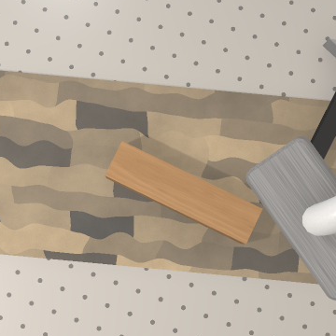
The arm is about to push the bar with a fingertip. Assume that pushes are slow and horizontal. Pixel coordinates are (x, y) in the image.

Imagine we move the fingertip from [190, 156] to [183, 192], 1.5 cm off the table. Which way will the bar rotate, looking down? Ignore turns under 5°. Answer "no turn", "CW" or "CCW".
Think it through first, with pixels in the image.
In the image, it goes mostly down.
The center of mass is at [182, 193].
The push's line passes through the center of mass.
Pushing down, through the center of mass, slides it with almost no turn.
Answer: no turn
